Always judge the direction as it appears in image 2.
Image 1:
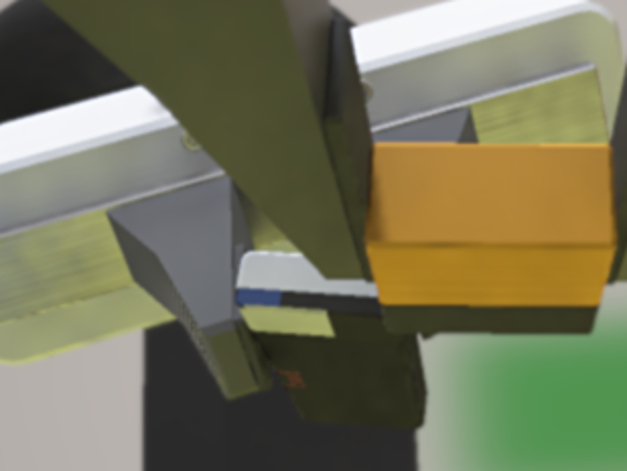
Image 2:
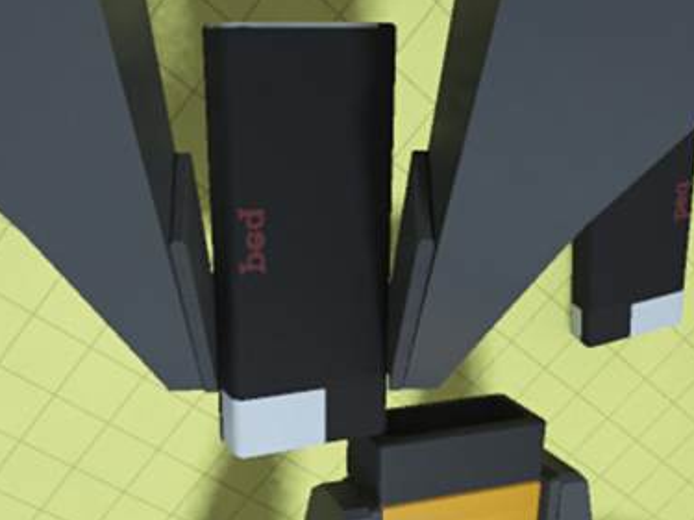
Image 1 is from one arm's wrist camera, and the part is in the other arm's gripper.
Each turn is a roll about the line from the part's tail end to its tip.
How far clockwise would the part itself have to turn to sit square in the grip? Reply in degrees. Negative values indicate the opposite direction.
+23
